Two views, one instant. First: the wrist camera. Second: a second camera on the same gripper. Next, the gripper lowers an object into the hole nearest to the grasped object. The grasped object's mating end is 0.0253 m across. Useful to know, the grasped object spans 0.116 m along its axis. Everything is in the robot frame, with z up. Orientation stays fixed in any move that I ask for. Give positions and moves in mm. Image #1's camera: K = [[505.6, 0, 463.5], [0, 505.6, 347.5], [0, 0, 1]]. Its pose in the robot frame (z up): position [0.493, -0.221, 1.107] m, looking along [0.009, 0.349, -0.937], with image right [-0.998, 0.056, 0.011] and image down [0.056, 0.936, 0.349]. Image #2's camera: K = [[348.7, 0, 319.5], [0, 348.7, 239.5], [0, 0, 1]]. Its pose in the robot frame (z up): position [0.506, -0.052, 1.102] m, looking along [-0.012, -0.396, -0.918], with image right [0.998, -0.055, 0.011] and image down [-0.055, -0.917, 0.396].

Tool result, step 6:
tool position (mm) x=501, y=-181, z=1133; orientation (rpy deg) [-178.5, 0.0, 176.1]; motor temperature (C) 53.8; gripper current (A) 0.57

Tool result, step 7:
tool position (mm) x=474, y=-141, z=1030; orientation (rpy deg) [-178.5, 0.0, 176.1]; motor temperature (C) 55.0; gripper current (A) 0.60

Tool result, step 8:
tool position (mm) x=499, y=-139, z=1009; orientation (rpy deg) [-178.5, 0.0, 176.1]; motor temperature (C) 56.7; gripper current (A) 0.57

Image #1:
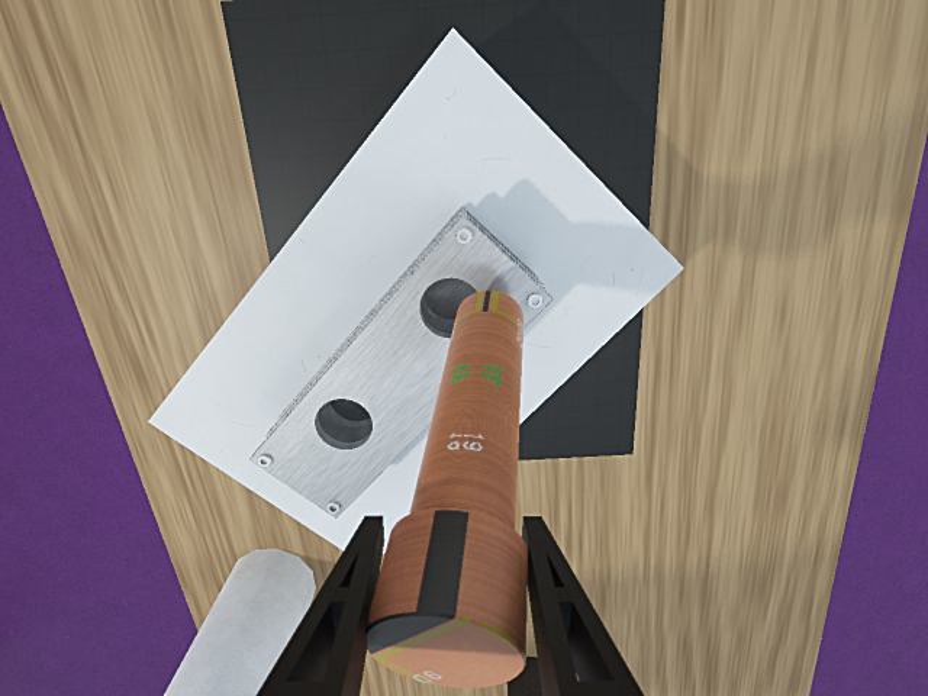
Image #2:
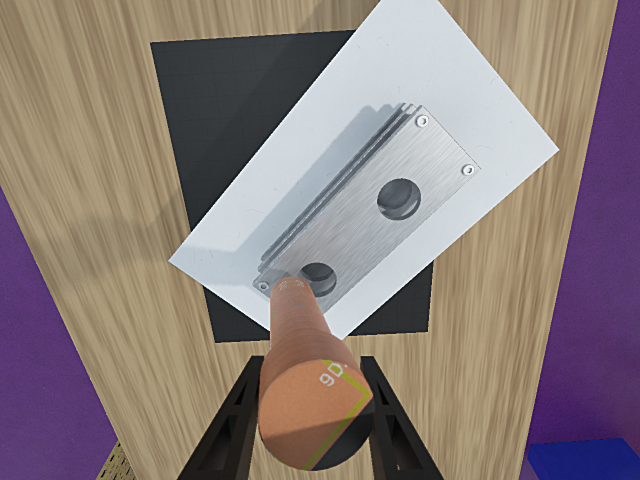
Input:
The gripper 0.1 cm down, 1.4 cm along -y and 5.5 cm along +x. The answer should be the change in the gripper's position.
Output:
x=55, y=-14, z=-1

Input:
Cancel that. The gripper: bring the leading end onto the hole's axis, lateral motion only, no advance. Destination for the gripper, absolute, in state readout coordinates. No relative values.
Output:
x=514, y=-139, z=1009

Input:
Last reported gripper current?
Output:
0.57 A

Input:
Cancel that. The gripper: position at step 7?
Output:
x=474, y=-141, z=1030
